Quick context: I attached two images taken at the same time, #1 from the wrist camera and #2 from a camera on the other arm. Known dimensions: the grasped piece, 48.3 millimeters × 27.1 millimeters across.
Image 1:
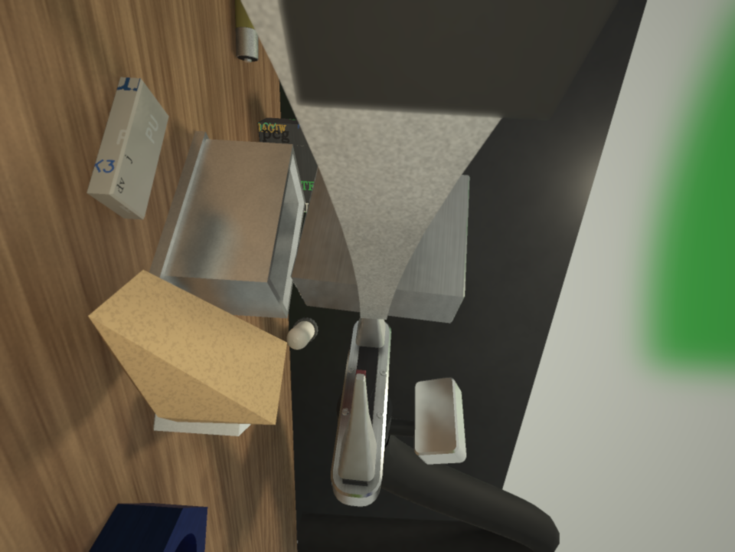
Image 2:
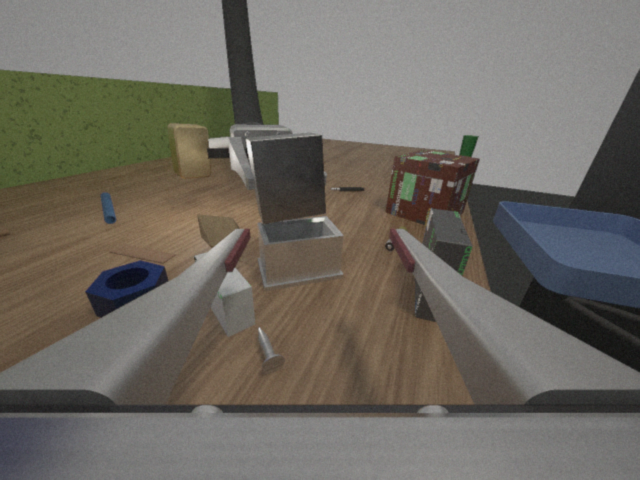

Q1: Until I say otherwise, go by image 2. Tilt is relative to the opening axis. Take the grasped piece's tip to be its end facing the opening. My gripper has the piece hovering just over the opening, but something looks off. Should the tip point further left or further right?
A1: Further left.
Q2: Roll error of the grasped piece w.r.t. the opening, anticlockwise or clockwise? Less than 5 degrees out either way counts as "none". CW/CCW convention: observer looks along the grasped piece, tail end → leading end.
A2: none
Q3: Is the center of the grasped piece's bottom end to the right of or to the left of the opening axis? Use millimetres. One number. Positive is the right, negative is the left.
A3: -6
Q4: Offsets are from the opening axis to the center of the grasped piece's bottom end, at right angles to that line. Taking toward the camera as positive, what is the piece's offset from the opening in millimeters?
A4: -6 mm
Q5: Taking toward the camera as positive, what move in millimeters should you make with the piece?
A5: 6 mm
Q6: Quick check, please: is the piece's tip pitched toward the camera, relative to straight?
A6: Yes
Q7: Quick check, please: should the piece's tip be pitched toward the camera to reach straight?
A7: No
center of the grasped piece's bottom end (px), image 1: (311,235)
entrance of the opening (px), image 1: (289,234)
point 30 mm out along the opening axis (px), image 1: (362,238)
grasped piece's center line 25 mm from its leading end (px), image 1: (375,241)
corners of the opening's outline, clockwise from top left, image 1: (292,160), (303,203), (287,304), (272,275)
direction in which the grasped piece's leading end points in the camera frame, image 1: [-0.99, -0.11, 0.10]
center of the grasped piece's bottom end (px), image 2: (291,213)
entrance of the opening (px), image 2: (299,228)
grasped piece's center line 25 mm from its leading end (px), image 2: (288,182)
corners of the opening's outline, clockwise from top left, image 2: (263,224), (323,218), (336,233), (269,241)
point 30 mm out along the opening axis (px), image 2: (299,192)
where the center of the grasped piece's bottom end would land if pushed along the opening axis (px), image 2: (291,225)
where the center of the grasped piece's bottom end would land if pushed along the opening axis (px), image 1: (285,233)
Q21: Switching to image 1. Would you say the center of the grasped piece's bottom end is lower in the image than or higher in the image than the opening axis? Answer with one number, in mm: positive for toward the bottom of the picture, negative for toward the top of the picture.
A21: 0
